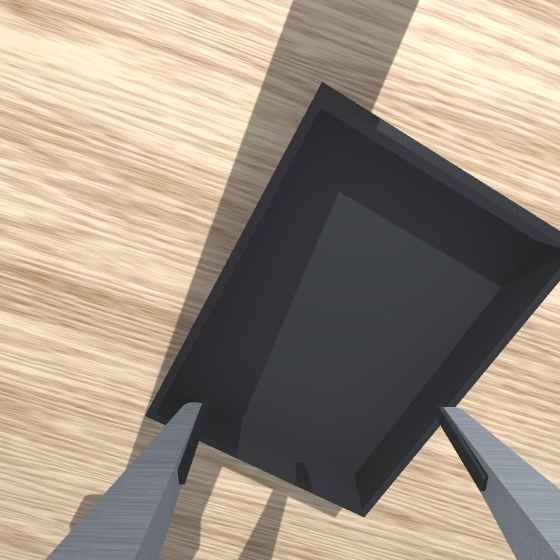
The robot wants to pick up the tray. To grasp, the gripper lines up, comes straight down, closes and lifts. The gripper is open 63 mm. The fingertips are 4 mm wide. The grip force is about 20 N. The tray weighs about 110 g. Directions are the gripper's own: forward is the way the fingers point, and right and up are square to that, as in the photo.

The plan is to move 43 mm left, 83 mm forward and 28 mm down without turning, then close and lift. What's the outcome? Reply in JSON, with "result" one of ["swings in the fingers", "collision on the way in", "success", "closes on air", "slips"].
{"result": "swings in the fingers"}

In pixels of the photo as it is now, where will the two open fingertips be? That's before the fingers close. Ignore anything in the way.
[161, 351] and [282, 353]

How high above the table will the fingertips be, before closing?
10 mm

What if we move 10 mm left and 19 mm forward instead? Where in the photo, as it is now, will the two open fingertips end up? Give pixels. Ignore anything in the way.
[189, 371] and [382, 374]

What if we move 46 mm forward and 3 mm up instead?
[232, 328] and [391, 330]
